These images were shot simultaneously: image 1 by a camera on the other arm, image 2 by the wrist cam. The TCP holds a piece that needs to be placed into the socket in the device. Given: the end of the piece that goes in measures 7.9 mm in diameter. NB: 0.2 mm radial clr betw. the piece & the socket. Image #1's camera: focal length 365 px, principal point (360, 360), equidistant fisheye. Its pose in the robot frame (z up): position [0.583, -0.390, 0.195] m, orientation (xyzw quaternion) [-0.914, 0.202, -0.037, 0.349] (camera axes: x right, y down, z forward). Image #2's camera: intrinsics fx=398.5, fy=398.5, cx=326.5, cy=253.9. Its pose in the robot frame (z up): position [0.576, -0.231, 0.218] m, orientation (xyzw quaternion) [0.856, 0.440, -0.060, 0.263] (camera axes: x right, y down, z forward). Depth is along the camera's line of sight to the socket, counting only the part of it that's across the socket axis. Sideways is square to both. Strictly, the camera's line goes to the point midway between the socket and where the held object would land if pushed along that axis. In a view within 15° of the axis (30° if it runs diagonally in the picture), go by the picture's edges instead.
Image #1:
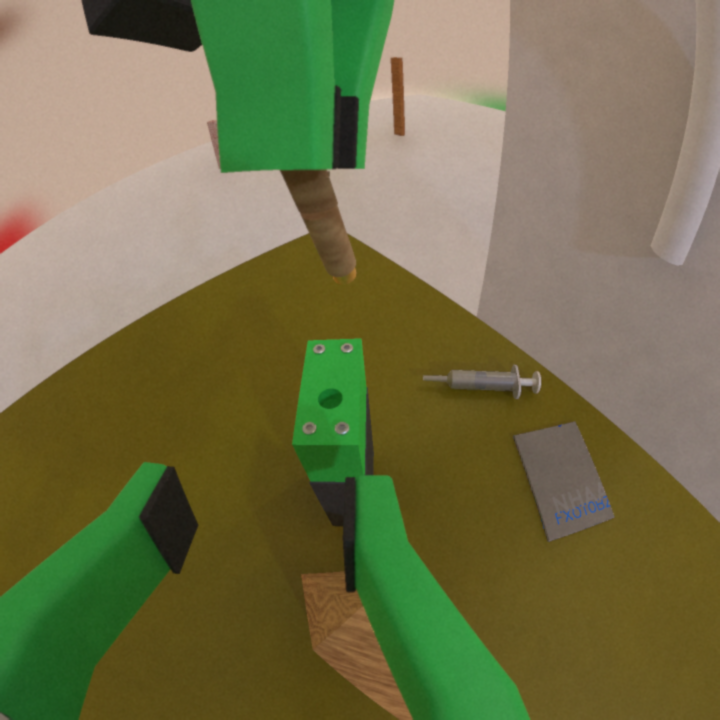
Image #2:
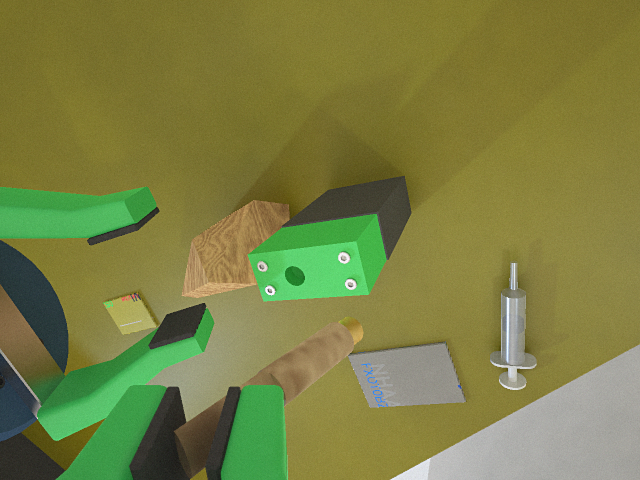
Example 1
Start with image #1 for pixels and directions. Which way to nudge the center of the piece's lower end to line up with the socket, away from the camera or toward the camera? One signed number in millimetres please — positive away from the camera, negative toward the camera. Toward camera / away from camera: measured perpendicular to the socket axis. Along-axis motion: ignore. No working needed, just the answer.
-28.5

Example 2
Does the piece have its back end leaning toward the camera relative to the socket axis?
yes

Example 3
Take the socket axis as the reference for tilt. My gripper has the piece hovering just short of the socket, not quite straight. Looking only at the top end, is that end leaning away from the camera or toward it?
Toward the camera.

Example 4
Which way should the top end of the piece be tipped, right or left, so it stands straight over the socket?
It should be tipped right.
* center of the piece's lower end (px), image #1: (344, 275)
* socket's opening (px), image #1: (330, 398)
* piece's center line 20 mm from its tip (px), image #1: (329, 236)
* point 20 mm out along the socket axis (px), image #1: (320, 359)
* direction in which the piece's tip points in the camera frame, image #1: [0.18, 0.36, 0.91]
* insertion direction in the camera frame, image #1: [0.07, 0.65, 0.75]
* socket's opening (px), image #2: (294, 276)
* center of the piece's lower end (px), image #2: (352, 328)
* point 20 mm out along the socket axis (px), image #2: (270, 302)
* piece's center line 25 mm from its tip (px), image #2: (293, 372)
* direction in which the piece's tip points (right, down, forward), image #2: [0.64, -0.31, 0.71]
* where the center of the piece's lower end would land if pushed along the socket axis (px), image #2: (374, 284)
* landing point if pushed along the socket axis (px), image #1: (352, 333)
